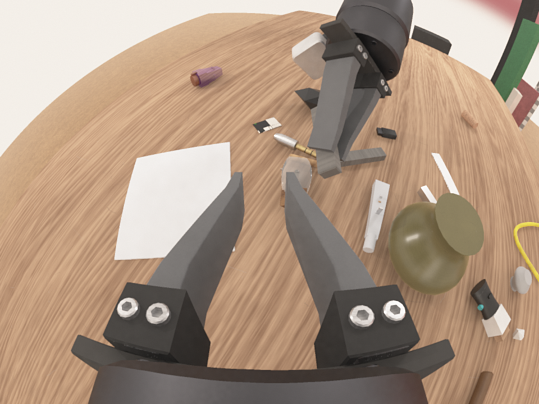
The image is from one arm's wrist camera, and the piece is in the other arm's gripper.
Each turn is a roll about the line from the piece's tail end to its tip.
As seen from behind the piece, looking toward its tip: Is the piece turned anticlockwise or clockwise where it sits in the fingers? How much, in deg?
Anticlockwise, 4.2 degrees
